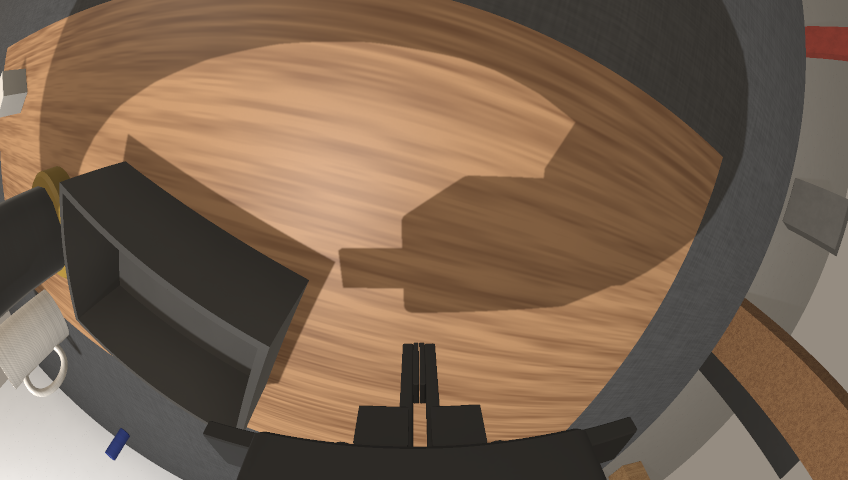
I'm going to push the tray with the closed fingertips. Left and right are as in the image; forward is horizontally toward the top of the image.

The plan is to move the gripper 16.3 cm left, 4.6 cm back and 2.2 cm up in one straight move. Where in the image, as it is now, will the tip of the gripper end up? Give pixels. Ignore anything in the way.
(142, 402)

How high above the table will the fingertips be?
5.8 cm

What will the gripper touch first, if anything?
The tray

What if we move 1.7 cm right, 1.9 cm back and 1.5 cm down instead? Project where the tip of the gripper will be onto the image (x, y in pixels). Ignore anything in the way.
(455, 358)
